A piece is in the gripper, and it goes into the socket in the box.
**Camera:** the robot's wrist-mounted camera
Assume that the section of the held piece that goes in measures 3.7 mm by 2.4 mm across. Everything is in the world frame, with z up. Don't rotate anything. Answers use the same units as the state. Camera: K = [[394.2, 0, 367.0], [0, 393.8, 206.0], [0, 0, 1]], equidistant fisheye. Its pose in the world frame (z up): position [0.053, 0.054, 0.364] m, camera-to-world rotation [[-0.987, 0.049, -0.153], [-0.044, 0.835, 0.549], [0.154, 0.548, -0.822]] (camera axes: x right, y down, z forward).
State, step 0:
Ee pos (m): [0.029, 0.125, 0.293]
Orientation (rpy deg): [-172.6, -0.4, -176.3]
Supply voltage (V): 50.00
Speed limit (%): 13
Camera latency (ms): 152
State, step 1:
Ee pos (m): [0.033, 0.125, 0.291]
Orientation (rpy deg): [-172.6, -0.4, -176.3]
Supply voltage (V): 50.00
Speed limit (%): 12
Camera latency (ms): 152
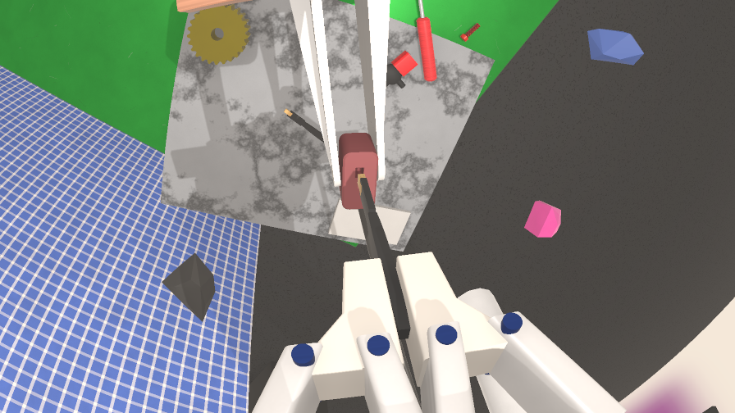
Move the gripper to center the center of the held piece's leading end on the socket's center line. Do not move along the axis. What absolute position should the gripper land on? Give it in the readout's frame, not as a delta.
[0.033, 0.125, 0.291]

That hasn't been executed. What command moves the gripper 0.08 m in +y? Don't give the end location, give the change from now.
[0.000, 0.080, 0.000]

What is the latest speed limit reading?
12%

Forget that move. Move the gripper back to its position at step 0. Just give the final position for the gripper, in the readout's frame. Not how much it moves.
[0.029, 0.125, 0.293]
